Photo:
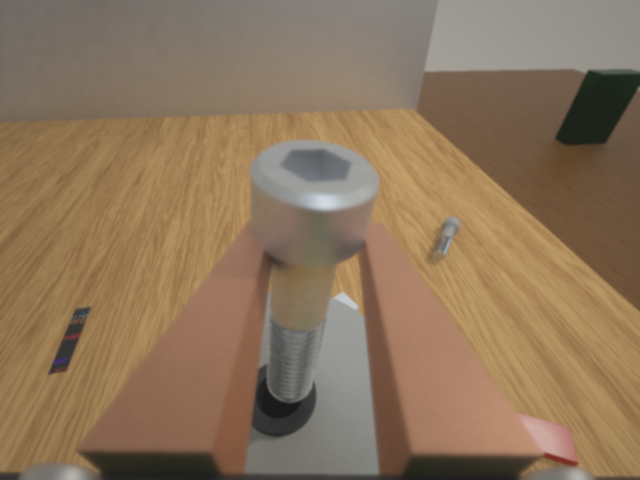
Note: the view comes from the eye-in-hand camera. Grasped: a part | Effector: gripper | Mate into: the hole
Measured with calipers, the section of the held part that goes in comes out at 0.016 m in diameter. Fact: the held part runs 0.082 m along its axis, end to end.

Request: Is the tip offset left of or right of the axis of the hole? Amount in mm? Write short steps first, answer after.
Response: Tip at (289,379), hole at (279,393)
Gap along the axis ≈ 10.7 mm
Pushed straight in, it lands at (290,394)
Its miss has a component of 10.7 px right
Scale that way ≈ 2.81 px/mm
Offset = 10.7 / 2.81 = 3.8 mm
Answer: 3.8 mm right

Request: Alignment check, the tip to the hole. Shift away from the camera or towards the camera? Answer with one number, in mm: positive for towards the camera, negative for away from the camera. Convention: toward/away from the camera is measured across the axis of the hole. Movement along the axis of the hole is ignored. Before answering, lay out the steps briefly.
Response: Tip at (289,379), hole at (279,393)
Gap along the axis ≈ 10.7 mm
Pushed straight in, it lands at (290,394)
Its miss has a component of 3.0 px towards the camera
Scale that way ≈ 2.77 px/mm
Offset = 3.0 / 2.77 = 1.1 mm
Answer: -1.1

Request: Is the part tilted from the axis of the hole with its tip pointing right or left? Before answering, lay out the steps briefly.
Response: Tip at (289,379)
50 mm back along its center line: (302,279)
If it were straight, that would be at (282,278)
The difference has a component of 19.6 px right
At about 4.06 px/mm, that's 19.6 / 4.06 = 4.8 mm
Its top leans asin(4.8 / 50) = 6° that way, so its tip points left
Answer: Left
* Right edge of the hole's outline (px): (303,389)
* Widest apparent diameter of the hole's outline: 49 px
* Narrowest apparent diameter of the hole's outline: 45 px
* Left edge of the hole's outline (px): (256,397)
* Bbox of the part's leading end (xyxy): [268, 360, 310, 401]
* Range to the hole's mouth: 13.5 cm
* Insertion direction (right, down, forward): [-0.02, 0.78, 0.62]
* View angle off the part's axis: 27 degrees
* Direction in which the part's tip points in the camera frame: [-0.12, 0.78, 0.62]
